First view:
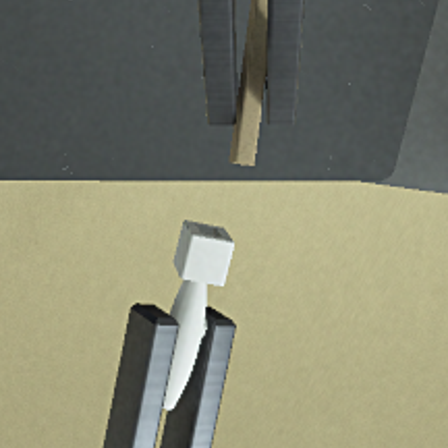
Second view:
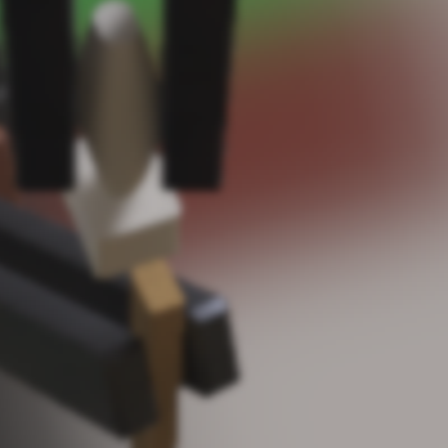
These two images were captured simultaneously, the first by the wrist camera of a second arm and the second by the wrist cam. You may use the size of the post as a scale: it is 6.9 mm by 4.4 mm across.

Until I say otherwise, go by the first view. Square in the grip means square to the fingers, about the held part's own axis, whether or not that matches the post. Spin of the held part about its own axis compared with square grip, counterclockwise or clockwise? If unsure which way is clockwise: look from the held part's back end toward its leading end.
counterclockwise
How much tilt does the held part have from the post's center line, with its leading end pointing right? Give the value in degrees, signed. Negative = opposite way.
6
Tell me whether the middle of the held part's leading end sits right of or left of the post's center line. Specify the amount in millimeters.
left, 5.0 mm
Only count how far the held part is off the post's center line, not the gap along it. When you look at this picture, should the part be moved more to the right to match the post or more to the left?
right
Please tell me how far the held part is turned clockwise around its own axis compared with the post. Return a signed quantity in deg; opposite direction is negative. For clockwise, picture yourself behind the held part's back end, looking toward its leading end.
1
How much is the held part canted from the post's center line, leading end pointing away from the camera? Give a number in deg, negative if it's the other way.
-9
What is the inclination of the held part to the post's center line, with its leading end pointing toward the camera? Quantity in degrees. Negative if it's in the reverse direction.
9
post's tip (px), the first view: x=241, y=164
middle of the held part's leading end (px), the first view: x=208, y=230
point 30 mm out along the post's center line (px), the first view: x=222, y=301
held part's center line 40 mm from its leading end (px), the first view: x=165, y=401
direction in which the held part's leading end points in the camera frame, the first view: [0.25, -0.96, -0.12]
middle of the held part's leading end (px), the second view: x=120, y=222
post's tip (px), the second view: x=157, y=285
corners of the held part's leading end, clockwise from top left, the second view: x=61, y=190, x=142, y=164, x=180, y=254, x=98, y=281
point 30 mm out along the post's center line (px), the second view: x=161, y=118
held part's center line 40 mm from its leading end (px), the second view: x=116, y=26
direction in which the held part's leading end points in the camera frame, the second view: [0.00, 0.44, 0.90]
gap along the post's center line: 15.2 mm
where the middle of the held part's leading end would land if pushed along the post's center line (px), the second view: x=120, y=302
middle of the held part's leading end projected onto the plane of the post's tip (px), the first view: x=218, y=161
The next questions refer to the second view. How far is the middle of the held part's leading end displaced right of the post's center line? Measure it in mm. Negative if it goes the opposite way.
-4.4
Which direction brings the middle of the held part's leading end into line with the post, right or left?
right
